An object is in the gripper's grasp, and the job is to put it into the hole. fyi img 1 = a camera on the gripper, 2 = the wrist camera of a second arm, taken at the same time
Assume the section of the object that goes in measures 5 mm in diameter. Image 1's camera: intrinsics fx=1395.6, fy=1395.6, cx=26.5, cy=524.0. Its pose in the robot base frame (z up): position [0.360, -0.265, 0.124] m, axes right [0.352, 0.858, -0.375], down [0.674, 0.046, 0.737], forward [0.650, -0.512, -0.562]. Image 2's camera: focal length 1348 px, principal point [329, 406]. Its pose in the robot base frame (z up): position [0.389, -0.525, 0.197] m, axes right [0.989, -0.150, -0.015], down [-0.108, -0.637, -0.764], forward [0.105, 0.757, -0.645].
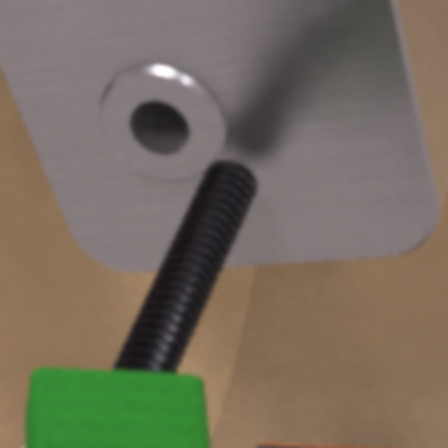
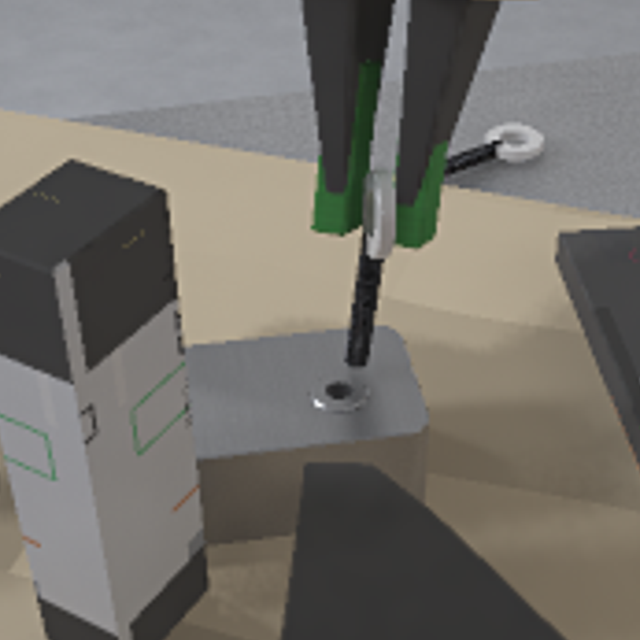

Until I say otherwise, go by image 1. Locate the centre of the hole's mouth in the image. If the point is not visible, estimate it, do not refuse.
[159, 128]
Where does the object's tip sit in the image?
[231, 179]
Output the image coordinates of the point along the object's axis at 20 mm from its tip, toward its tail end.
[152, 351]
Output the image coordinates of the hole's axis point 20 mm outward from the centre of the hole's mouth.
[78, 273]
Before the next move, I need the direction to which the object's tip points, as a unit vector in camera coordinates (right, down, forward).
[0.38, -0.80, 0.46]
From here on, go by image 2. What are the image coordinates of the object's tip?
[356, 361]
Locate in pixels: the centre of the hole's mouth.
[338, 390]
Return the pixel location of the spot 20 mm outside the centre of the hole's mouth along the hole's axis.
[337, 309]
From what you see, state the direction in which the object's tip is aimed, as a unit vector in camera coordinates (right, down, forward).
[-0.10, 0.73, 0.67]
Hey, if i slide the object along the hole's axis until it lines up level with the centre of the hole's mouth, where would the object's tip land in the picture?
[356, 369]
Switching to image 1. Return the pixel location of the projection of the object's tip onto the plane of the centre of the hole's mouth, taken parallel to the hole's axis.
[238, 165]
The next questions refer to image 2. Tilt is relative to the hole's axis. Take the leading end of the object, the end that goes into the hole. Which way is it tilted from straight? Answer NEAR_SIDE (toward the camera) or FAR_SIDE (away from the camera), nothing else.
FAR_SIDE
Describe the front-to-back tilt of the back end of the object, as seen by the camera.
Leaning toward the camera
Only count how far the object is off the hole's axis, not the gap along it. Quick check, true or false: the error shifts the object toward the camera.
False
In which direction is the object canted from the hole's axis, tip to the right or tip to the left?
left
